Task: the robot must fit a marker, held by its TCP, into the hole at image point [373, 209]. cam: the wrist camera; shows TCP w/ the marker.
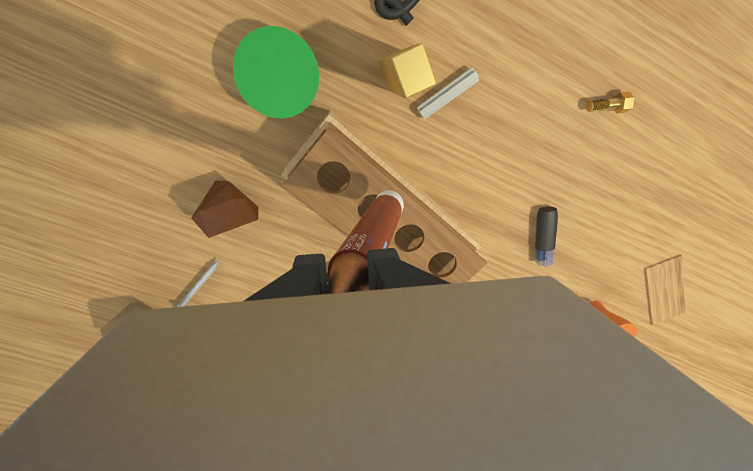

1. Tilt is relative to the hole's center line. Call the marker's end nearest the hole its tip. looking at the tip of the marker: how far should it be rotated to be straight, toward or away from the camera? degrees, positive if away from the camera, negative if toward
-9°
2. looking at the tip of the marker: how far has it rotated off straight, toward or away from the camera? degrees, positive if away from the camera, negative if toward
+9°
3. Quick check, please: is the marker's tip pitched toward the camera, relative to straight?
No
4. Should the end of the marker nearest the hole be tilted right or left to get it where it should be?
left
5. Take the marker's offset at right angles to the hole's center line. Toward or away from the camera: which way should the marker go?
Away from the camera
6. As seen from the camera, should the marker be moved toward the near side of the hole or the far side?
far
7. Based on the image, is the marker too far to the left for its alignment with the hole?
No
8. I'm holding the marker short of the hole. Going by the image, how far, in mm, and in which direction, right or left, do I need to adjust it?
10 mm, left
